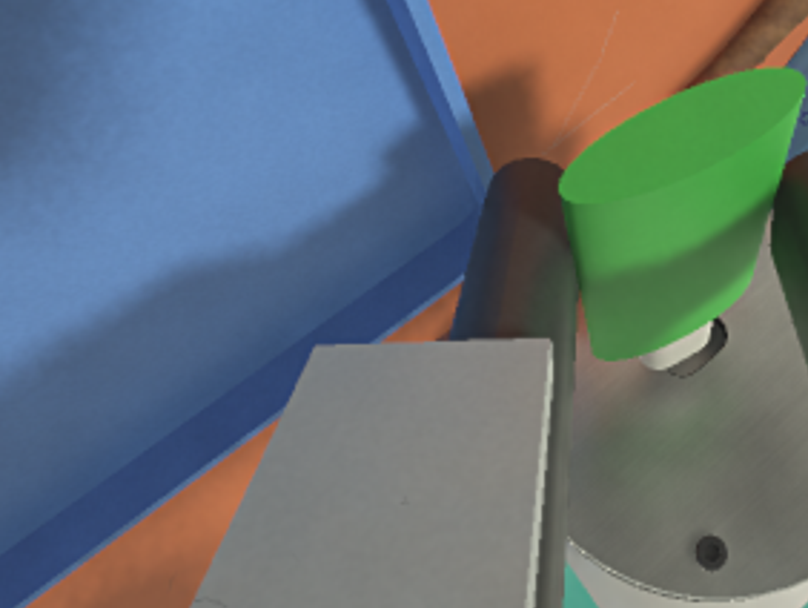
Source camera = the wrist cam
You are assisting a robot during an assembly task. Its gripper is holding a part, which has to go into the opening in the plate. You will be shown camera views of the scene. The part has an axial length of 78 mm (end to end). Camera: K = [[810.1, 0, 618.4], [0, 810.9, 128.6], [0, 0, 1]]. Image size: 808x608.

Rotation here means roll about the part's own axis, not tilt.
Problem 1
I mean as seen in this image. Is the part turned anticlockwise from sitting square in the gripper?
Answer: yes
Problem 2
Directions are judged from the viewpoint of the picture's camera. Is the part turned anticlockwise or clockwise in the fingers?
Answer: anticlockwise
